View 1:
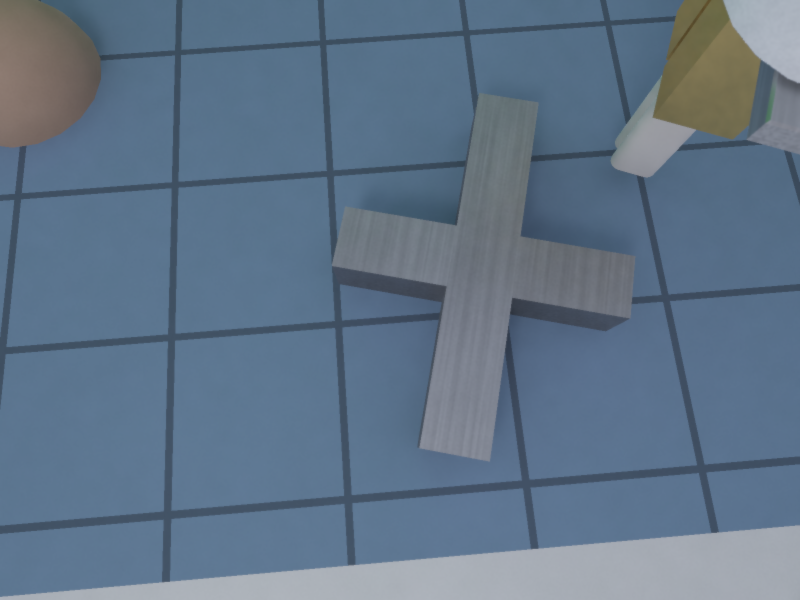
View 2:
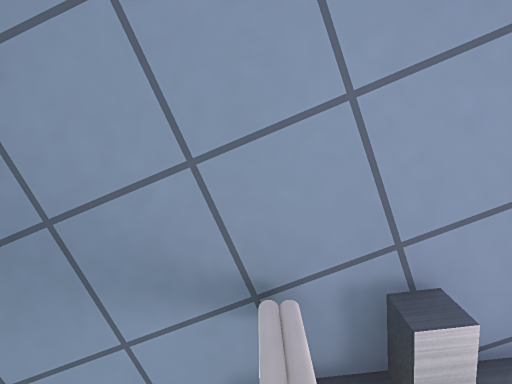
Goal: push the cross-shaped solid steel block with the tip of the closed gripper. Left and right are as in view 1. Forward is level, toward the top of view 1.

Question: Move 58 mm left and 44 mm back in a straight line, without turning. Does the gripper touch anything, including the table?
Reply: Yes.
